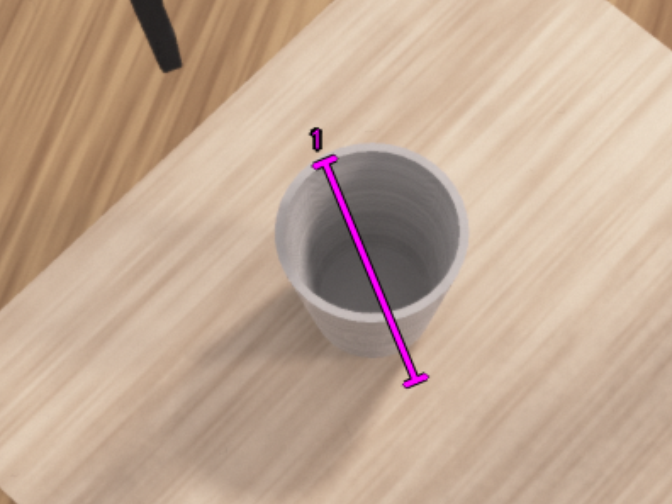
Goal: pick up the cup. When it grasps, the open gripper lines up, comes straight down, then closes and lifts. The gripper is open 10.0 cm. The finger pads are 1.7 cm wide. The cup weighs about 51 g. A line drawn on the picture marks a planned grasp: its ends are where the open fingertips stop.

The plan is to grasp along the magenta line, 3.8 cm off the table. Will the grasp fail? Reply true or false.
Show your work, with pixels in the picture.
Open fingertips: (324, 162) and (415, 380)
Way in: clear.
The fingers overlap it by 3.7 cm from their tips.
Width at the pads: 6.8 cm
Once gripped, the pads press on it head-on.
Weight: about 51 g
Center of mass: (372, 269), 0.2 cm horizontally from the middle of where it's gripped
The pads can hold that.
Answer: false
